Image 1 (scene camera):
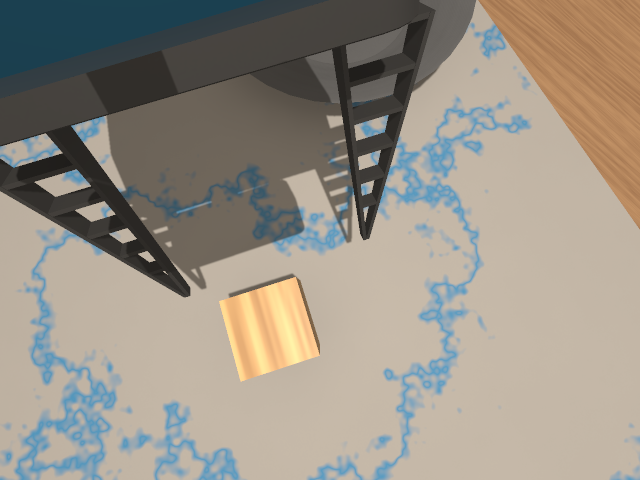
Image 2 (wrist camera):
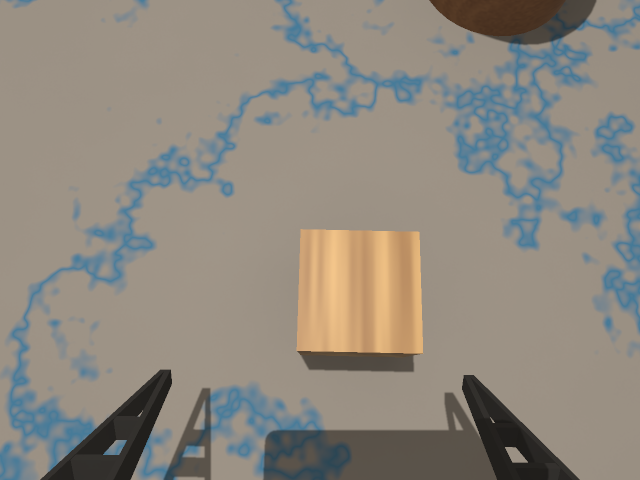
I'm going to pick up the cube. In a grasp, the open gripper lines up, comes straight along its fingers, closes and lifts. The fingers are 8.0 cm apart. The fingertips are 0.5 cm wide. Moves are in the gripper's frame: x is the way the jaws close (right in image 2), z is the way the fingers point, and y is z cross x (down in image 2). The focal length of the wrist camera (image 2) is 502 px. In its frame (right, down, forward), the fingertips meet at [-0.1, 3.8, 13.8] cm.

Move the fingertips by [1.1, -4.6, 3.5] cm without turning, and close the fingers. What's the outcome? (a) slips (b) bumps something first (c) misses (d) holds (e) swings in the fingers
c

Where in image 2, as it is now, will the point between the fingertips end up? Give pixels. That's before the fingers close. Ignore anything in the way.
[356, 186]

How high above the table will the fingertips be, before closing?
3.8 cm

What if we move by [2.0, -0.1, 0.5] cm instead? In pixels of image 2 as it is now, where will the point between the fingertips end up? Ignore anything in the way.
[387, 364]

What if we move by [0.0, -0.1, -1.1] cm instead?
[316, 403]
